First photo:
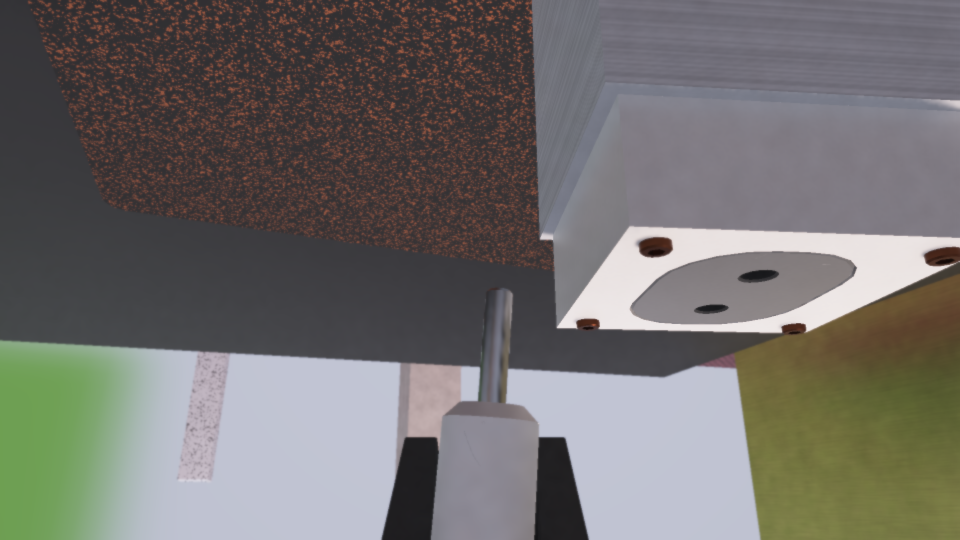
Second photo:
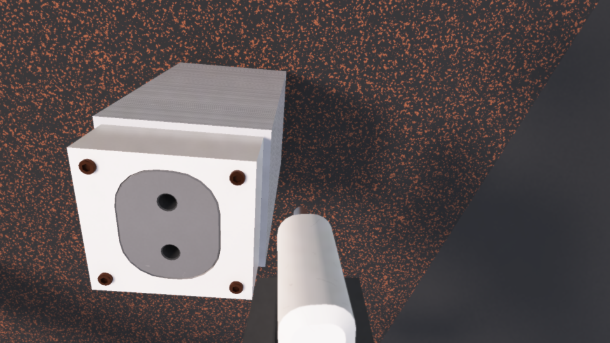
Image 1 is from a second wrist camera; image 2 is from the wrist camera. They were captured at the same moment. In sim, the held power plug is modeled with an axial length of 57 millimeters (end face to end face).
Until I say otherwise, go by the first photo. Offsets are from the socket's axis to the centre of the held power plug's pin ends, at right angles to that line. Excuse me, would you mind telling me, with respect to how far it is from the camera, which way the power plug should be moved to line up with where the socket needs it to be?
Farther from the camera
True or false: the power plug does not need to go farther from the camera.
False
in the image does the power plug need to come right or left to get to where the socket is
right
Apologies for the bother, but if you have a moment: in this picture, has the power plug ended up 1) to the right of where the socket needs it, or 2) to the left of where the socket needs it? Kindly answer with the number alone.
2
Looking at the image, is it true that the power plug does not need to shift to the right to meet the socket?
No
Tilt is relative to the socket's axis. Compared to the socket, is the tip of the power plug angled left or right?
Right.
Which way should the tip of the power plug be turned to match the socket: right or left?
Left
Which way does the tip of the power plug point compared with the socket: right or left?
Right
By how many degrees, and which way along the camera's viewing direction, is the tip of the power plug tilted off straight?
2° toward the camera
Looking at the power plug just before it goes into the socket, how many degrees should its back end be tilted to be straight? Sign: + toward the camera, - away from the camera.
+2°
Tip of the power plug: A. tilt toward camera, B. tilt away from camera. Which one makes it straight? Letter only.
B
